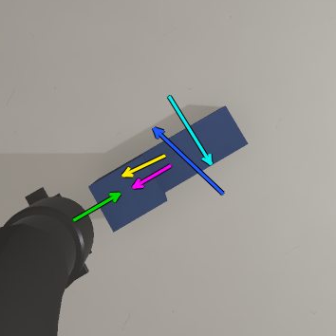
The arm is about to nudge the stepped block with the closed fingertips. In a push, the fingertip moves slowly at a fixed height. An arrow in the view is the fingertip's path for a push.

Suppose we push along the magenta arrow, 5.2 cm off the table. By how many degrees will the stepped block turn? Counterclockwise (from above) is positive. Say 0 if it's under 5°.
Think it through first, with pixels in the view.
The push goes from (170, 166) to (134, 186).
In the view, it goes mostly left.
The center of mass is at (150, 175).
The push's line passes through the center of mass.
Pushing left, through the center of mass, slides it with almost no turn.
Answer: 0
